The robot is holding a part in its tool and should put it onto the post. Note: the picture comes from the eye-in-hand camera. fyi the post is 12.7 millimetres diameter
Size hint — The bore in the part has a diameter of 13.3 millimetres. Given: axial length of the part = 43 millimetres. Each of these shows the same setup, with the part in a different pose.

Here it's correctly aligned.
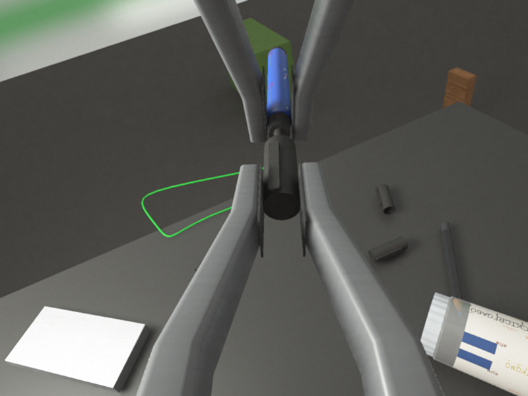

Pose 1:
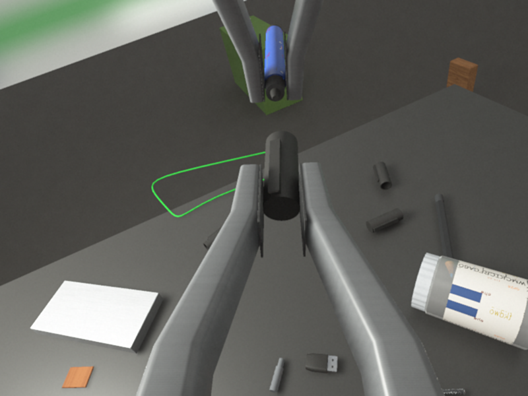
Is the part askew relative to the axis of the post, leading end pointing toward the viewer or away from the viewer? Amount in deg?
6° toward
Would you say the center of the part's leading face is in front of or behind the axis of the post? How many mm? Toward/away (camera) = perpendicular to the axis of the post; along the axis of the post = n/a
0.6 mm behind
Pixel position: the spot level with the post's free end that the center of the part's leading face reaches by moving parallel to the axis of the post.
[280, 99]
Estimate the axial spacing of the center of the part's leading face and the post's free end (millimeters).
46.3

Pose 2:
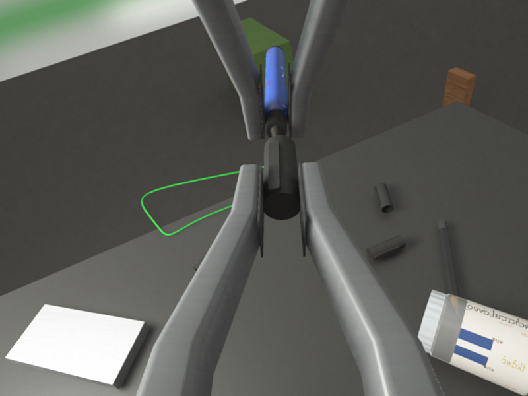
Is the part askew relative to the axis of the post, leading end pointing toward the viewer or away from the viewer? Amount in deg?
0°
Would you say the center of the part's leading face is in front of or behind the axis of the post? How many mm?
0.2 mm in front
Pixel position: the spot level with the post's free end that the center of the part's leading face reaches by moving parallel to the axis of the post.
[279, 138]
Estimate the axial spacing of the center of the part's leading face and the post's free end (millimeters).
9.3

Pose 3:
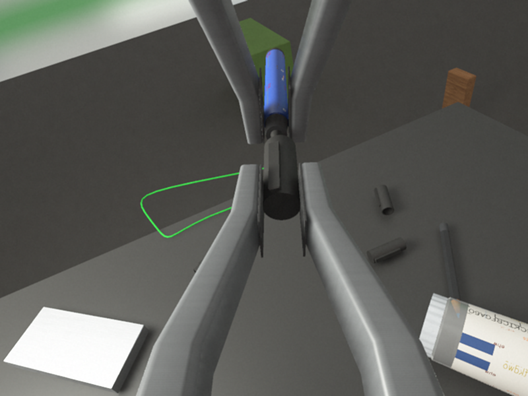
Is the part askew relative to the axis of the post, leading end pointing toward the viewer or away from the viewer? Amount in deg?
0°
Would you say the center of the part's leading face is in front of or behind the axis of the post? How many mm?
0.6 mm in front
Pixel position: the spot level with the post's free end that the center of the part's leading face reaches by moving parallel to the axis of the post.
[279, 141]
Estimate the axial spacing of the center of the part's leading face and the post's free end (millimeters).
5.7

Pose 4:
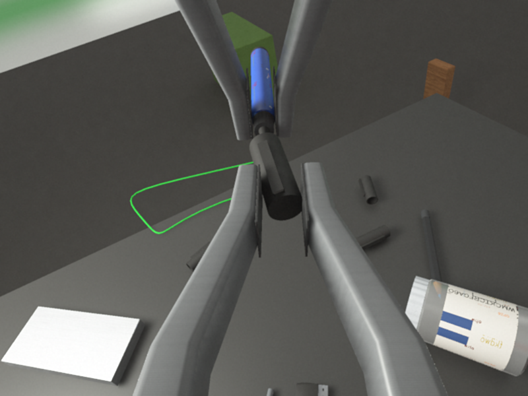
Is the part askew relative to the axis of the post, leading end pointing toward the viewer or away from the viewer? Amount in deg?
4° toward
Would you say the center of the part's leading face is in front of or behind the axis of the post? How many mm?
8.3 mm in front
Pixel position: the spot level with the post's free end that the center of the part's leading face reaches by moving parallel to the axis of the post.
[263, 125]
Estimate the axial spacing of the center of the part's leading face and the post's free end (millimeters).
18.4

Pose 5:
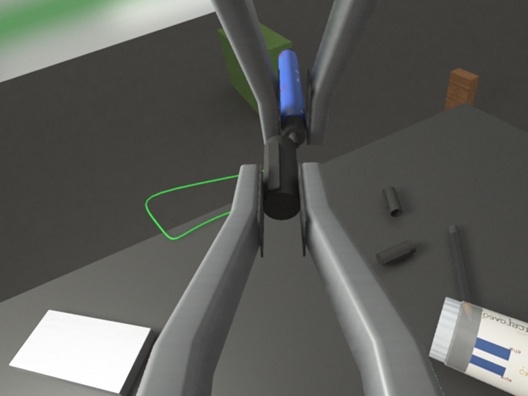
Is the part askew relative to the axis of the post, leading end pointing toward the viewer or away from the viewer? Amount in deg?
0°
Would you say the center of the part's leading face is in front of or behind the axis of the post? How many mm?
0.0 mm
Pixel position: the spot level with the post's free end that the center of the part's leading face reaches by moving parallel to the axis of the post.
[279, 146]
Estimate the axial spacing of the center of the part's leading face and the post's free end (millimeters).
1.2

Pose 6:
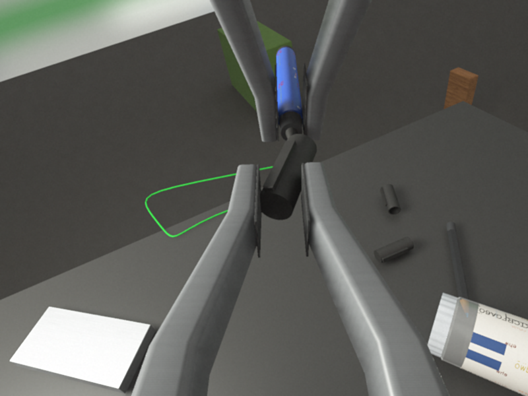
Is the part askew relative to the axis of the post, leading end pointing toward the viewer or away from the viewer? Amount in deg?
1° toward
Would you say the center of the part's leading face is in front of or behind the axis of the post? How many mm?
0.1 mm in front
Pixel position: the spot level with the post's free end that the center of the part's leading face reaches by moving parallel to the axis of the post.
[300, 139]
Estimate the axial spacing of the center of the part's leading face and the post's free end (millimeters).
6.6

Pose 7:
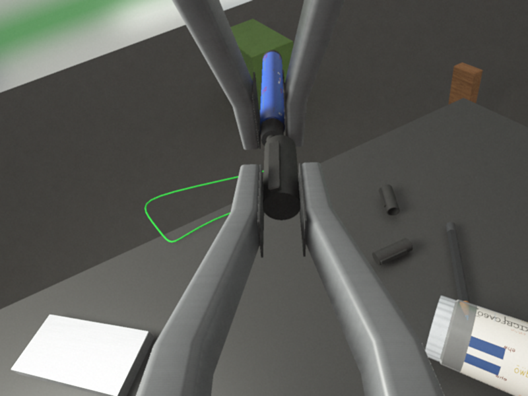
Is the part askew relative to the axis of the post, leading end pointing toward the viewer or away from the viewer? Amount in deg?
0°
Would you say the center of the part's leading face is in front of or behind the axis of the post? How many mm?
0.2 mm in front
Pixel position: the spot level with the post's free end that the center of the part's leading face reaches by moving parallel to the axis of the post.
[280, 148]
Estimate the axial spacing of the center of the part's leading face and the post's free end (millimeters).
0.2
